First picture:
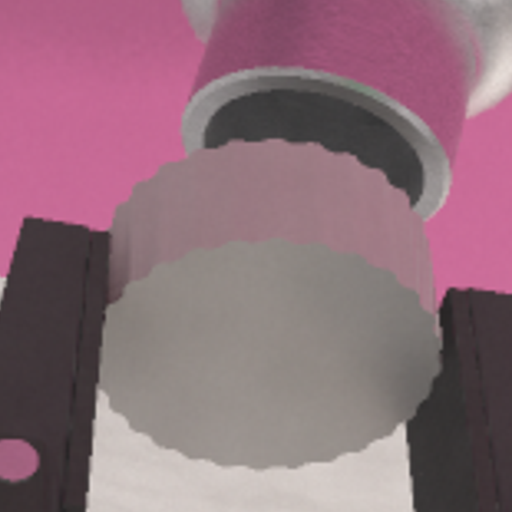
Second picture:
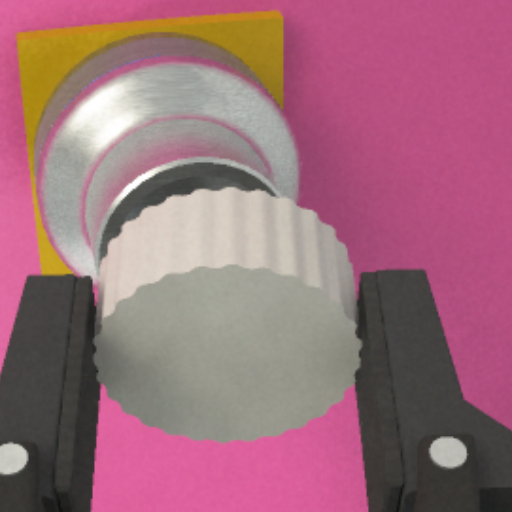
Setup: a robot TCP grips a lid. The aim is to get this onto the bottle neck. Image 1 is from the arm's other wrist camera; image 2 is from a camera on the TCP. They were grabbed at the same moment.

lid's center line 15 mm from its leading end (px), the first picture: (267, 362)

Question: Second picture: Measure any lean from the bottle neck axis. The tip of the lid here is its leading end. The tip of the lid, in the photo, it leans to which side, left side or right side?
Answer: right

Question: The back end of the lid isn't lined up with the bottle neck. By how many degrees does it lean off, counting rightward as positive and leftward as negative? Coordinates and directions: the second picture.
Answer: -15°
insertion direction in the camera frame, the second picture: [-0.20, -0.51, 0.84]
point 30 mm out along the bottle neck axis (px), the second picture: (234, 351)
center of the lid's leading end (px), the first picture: (265, 265)
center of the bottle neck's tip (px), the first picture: (312, 164)

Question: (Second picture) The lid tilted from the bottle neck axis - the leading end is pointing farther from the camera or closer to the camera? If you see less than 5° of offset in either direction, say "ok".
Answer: closer
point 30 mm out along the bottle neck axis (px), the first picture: (252, 379)
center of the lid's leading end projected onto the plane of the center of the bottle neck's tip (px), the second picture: (208, 242)
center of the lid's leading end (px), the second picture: (226, 284)
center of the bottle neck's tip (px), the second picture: (197, 253)
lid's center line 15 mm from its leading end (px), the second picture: (227, 359)
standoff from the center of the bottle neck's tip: 14.4 mm
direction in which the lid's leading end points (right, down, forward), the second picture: [-0.01, -0.74, 0.68]
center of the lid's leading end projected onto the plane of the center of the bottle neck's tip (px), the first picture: (293, 167)

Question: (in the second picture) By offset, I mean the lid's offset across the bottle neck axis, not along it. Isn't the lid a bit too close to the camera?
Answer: Yes

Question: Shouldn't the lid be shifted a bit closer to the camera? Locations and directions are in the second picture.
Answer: No

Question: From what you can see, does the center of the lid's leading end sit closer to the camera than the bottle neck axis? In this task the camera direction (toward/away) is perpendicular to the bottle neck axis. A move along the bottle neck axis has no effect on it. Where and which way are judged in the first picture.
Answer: no

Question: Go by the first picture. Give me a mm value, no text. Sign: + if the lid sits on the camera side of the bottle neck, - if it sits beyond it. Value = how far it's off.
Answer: -1.7

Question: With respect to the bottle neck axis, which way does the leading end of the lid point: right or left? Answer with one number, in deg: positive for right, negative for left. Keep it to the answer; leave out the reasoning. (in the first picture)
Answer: -12

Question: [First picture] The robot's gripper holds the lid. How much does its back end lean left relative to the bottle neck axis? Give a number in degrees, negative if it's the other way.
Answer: -12
